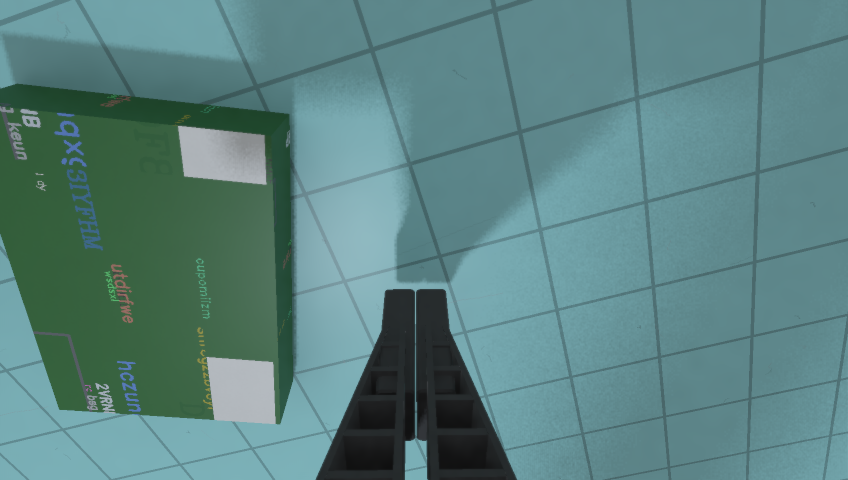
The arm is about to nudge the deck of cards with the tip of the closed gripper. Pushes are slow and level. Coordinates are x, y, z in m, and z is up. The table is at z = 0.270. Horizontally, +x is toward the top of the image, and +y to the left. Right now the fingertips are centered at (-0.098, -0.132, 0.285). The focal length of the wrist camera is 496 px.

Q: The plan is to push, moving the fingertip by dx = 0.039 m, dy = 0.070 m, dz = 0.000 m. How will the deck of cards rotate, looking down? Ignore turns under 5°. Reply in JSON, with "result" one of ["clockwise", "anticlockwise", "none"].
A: {"result": "anticlockwise"}

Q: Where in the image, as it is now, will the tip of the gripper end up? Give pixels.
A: (144, 194)

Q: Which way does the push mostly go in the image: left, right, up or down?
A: left
